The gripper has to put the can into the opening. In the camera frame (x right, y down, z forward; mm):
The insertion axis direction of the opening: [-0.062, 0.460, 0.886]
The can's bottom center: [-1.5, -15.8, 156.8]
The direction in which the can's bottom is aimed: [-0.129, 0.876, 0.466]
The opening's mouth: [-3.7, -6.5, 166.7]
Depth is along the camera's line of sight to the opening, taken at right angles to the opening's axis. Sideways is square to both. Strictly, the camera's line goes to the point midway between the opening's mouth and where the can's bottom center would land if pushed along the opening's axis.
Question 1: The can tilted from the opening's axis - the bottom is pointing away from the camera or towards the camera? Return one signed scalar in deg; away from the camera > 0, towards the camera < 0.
-35

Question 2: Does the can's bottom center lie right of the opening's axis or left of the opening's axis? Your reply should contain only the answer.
right

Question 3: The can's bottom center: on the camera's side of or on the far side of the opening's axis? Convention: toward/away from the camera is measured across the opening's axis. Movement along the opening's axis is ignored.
far side
